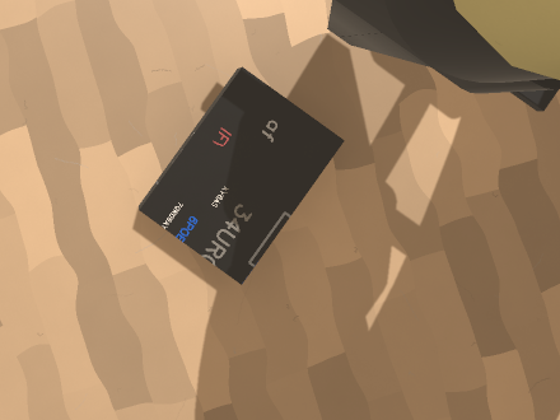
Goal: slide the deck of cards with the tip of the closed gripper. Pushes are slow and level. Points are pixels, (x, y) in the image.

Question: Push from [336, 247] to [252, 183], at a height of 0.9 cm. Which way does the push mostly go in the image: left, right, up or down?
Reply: left

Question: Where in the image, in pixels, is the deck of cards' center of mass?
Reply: [239, 173]

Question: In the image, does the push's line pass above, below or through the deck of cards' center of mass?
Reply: Through it

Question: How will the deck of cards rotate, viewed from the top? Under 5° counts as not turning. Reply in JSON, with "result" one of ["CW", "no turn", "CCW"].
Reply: {"result": "no turn"}
